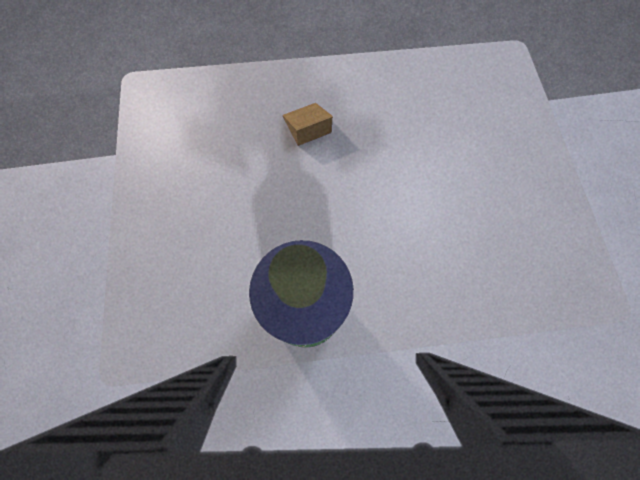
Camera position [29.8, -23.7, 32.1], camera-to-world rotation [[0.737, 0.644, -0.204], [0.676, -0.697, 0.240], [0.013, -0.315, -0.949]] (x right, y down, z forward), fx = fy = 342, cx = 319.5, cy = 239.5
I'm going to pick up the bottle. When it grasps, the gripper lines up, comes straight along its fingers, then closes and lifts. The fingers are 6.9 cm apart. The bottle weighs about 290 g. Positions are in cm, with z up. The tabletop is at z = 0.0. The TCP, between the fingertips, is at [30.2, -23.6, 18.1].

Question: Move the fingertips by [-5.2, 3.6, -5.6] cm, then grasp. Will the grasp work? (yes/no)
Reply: yes
